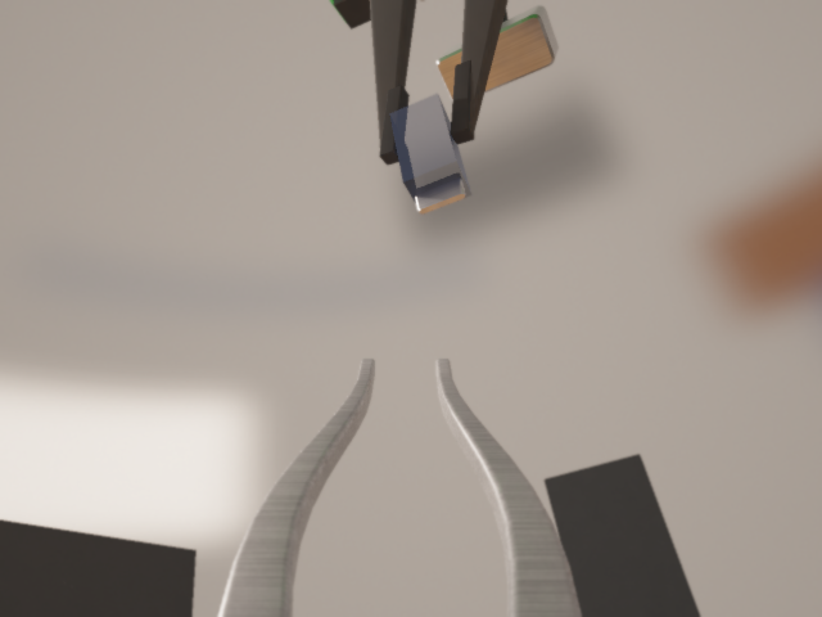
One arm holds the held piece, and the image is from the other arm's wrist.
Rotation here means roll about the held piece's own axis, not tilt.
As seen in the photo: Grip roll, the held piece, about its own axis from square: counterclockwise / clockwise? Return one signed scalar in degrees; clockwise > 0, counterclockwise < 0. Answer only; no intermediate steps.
8
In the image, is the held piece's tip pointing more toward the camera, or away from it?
toward
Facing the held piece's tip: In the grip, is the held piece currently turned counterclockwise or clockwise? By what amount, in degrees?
clockwise, 8°
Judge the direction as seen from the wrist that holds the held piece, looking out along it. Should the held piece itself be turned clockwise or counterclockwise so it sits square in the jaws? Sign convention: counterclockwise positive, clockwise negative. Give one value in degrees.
-8
